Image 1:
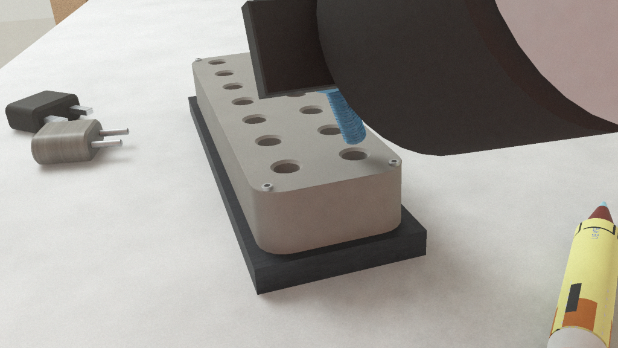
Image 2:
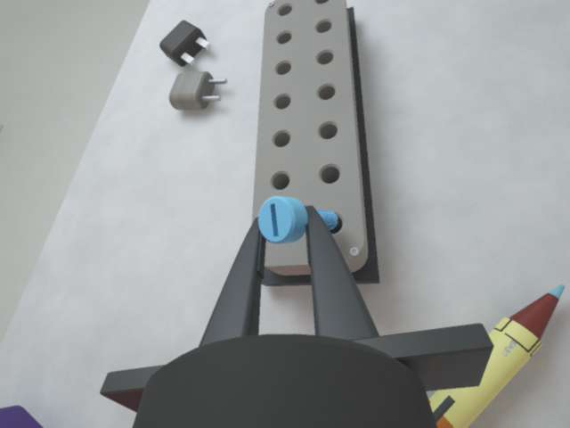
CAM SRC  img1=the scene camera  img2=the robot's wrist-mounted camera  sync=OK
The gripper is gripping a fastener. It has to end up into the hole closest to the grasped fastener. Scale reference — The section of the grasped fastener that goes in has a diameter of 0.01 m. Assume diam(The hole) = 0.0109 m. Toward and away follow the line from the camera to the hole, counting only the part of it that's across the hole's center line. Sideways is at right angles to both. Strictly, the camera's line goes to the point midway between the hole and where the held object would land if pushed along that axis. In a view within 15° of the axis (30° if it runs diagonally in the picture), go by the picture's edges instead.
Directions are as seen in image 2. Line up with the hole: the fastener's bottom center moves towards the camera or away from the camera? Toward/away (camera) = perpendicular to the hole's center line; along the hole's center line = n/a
Away
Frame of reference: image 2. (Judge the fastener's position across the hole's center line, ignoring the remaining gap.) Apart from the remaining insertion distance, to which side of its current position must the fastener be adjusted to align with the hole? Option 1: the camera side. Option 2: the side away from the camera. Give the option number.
2
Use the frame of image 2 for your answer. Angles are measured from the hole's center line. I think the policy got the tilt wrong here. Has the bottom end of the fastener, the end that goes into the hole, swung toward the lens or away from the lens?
away
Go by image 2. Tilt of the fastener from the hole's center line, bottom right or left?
Right
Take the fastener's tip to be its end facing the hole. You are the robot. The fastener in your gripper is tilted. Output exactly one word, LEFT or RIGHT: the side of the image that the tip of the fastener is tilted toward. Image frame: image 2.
RIGHT
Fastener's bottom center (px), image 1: (355, 136)
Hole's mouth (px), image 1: (354, 153)
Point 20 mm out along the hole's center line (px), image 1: (353, 108)
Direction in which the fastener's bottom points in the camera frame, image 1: [0.31, 0.62, 0.72]
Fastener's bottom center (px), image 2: (329, 220)
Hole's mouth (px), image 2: (332, 223)
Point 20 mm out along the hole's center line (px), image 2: (324, 210)
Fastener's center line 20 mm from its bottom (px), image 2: (307, 220)
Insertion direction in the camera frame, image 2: [0.31, 0.35, 0.88]
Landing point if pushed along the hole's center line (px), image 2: (332, 225)
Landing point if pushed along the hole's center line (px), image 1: (355, 154)
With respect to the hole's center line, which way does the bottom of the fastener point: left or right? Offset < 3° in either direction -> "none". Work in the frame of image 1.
Right
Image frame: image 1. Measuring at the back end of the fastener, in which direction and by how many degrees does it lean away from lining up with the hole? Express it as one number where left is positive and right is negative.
+13°
